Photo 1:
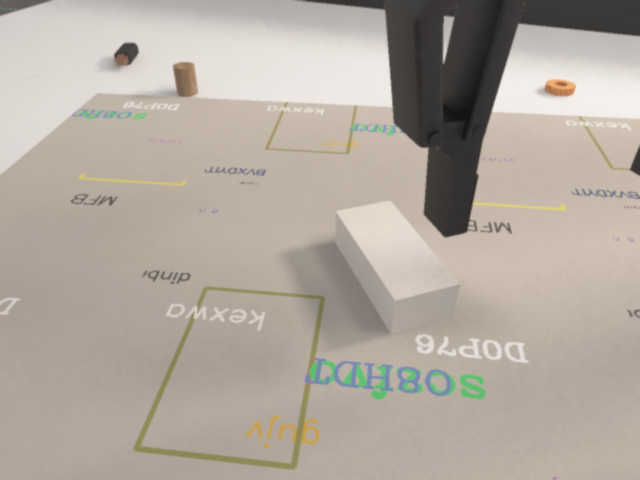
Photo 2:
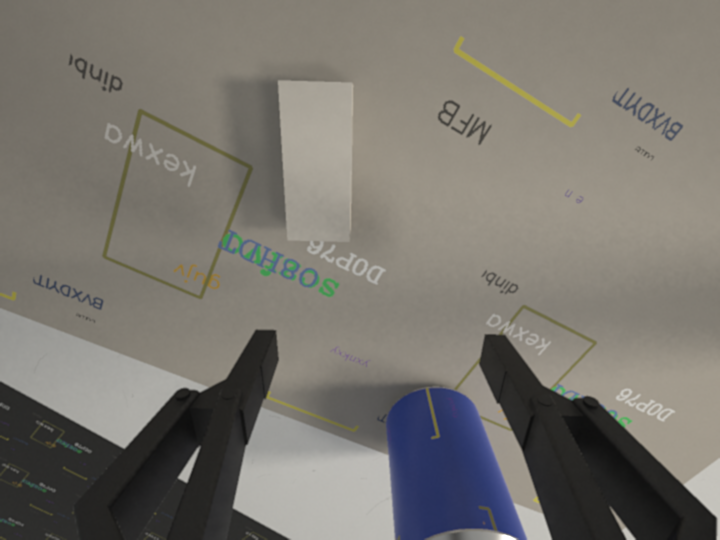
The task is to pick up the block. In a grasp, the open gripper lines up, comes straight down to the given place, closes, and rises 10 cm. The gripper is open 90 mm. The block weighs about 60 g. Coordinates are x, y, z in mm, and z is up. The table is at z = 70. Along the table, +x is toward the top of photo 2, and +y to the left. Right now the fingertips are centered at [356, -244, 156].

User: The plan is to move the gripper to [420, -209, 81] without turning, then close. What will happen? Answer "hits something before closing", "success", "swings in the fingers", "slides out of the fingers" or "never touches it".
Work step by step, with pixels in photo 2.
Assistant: Open fingertips: [233, 170] and [394, 173]
Their height above the table: 11 mm
Way in: clear.
The fingers overlap it by 12 mm from their tips.
Width at the pads: 35 mm
Once gripped, the pads press on it head-on.
Weight: about 60 g
Center of mass: [319, 165], 4 mm horizontally from the middle of where it's gripped
The pads can hold that.
Answer: success

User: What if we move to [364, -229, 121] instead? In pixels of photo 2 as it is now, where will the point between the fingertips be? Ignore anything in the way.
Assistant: [349, 294]

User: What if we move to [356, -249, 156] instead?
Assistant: [391, 347]

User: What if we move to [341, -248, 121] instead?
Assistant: [384, 332]

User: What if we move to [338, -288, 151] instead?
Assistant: [470, 372]

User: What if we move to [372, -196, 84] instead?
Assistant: [296, 254]

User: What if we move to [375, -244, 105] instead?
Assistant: [376, 263]

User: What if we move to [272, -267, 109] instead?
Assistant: [408, 409]

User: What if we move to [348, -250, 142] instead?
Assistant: [391, 343]
